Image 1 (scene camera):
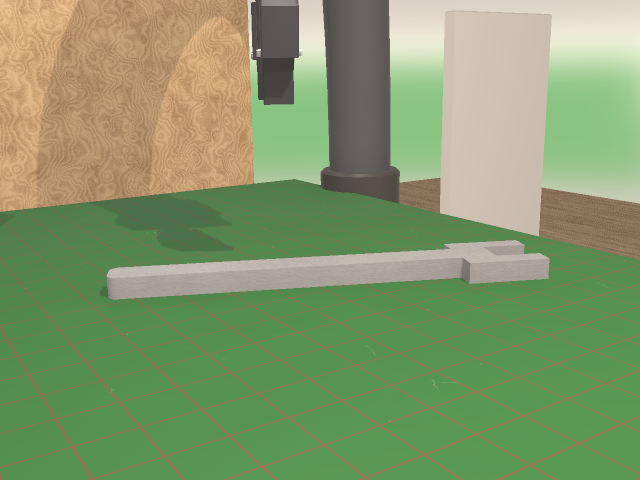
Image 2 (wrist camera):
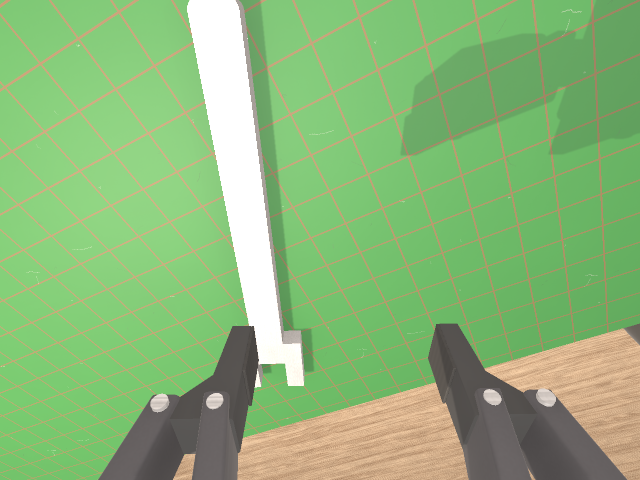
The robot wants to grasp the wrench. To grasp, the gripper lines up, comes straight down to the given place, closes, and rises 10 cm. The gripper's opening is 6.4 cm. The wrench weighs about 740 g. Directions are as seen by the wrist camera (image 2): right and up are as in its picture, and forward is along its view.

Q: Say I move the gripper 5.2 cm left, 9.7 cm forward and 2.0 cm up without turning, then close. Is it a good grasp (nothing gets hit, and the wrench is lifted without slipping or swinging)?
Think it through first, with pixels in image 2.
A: Open fingertips: [202, 267] and [303, 266]
Their height above the table: 1.8 cm
Way in: clear.
Between the pads: nothing. They close 0.4 cm short of it.
Answer: No

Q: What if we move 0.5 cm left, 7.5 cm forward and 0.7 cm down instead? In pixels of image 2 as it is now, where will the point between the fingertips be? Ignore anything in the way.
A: [327, 316]

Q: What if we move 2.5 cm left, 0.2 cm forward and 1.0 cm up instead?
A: [277, 314]
